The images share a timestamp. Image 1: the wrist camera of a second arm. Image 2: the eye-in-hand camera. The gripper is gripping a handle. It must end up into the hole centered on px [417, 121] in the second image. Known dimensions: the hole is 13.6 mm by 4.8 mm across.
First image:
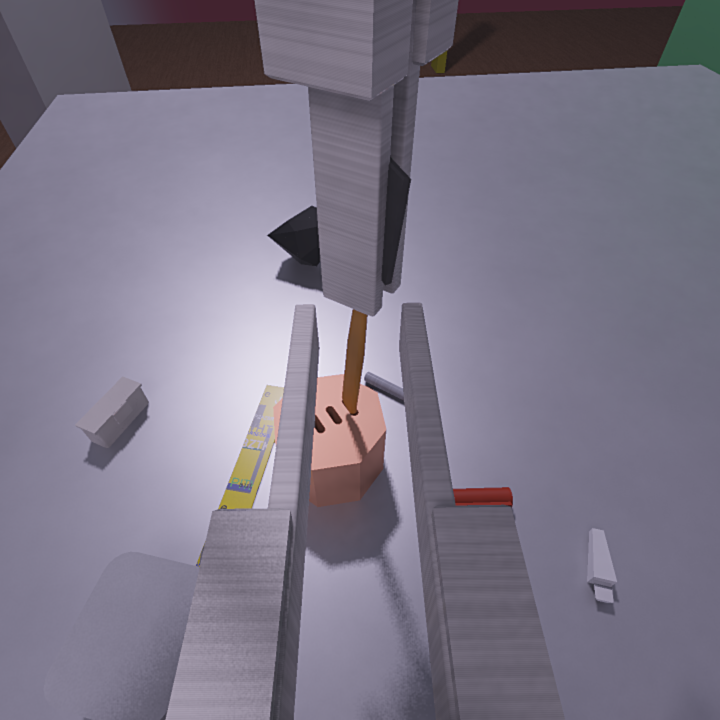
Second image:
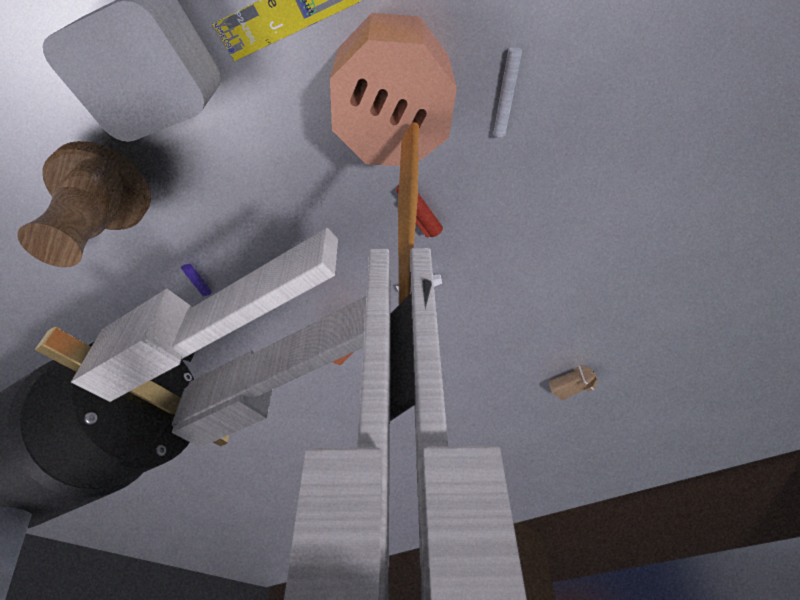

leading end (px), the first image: [348, 407]
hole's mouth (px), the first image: [350, 406]
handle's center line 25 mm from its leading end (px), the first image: [351, 382]
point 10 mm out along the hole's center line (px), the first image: [349, 395]
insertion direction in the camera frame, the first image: [0.00, 0.66, 0.75]
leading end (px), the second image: [410, 128]
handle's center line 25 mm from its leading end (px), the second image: [409, 160]
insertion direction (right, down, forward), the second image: [-0.01, -0.72, 0.70]
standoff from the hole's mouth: 4.8 mm
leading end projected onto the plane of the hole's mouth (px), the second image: [409, 124]
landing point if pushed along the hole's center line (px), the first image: [348, 412]
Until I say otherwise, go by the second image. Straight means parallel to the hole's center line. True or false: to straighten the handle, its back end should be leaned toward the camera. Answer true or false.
true
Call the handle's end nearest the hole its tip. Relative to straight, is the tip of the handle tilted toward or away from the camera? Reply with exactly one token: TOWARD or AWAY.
TOWARD
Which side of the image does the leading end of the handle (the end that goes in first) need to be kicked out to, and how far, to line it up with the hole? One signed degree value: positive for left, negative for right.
3°
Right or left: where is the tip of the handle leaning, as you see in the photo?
right
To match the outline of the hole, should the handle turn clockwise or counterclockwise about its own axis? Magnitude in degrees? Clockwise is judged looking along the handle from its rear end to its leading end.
4 deg counterclockwise
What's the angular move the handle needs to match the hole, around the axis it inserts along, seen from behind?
4 degrees counterclockwise
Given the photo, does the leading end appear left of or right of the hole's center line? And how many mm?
3.8 mm left
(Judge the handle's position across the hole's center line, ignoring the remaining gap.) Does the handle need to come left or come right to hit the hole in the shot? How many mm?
Right, 3.8 mm
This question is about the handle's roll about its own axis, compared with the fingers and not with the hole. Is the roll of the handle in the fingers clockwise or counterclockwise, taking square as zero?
clockwise
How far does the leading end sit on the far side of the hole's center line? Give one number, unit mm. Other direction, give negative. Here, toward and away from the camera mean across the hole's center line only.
+1.0
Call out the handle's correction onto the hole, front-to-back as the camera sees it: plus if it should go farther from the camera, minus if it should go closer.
-1.0 mm
